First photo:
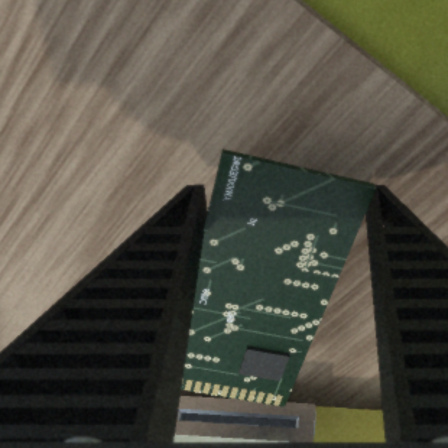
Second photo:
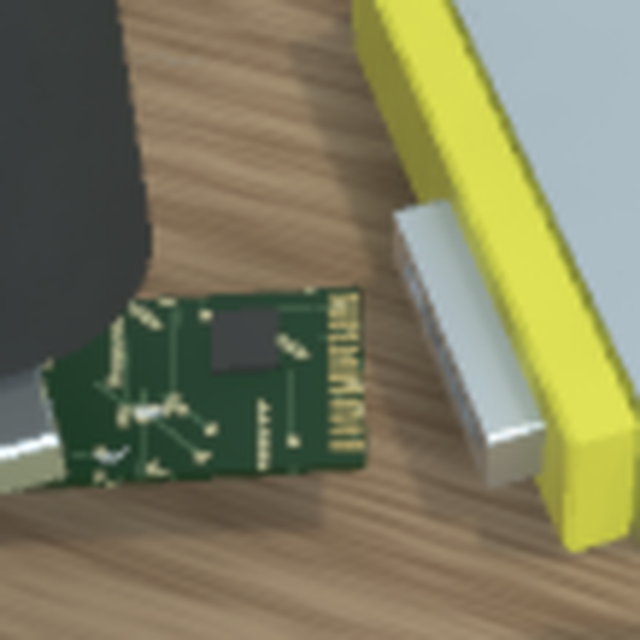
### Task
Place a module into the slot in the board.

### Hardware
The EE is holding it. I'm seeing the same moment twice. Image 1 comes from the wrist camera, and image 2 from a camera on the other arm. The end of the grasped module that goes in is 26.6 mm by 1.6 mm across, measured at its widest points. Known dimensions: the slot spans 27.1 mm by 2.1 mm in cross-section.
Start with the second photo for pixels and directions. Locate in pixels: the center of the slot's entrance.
x=439, y=347
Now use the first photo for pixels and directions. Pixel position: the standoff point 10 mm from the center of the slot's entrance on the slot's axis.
x=234, y=391
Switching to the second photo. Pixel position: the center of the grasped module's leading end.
x=363, y=375
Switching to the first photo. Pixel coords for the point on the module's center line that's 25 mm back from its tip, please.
x=250, y=319
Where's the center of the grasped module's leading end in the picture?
x=226, y=394
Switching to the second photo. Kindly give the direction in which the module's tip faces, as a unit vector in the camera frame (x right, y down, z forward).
[1.00, -0.06, 0.01]
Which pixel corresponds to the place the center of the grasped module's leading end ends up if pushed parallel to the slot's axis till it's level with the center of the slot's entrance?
x=443, y=352
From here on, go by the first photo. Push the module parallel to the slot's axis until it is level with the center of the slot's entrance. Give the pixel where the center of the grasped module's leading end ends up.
x=229, y=422
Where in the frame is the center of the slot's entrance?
x=237, y=418
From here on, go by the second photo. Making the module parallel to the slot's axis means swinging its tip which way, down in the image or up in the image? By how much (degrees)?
11.9 degrees up
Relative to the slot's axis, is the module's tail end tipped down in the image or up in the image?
up
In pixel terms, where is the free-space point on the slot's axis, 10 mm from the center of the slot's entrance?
x=360, y=369
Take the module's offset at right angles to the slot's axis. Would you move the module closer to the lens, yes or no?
No
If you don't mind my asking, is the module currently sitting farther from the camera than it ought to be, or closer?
closer
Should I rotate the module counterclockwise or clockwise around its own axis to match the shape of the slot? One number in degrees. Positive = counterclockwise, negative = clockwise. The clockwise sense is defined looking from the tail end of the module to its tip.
-4.2
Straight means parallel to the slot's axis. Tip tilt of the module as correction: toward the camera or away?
As correction, the tip should be tilted 9.9° away from the camera.
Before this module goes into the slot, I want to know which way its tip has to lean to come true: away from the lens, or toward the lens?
Away from the lens
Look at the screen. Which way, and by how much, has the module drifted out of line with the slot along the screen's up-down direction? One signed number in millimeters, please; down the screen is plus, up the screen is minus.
+0.8 mm
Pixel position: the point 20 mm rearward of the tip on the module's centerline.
x=196, y=385
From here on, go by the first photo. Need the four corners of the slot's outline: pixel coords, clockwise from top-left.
x=180, y=411, x=296, y=418, x=295, y=425, x=179, y=418
